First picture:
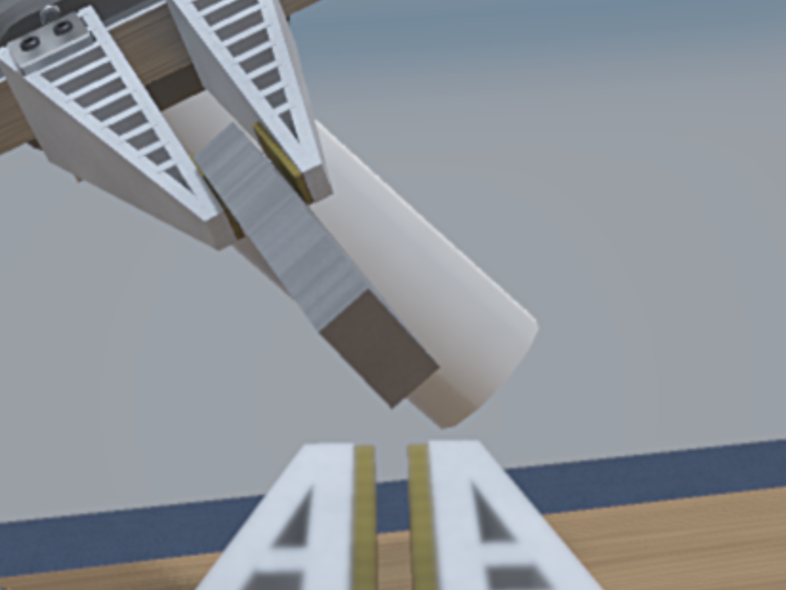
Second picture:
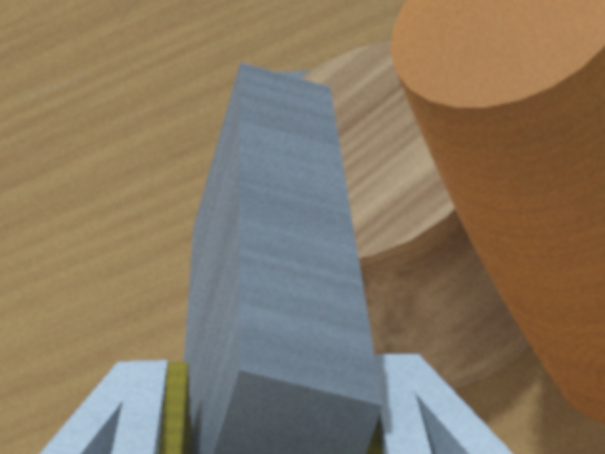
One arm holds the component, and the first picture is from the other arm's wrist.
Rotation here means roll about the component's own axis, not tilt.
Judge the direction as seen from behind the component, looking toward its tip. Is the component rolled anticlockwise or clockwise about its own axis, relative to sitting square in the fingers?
clockwise
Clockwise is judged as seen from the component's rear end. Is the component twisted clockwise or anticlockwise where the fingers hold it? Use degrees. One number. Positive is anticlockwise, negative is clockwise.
-17
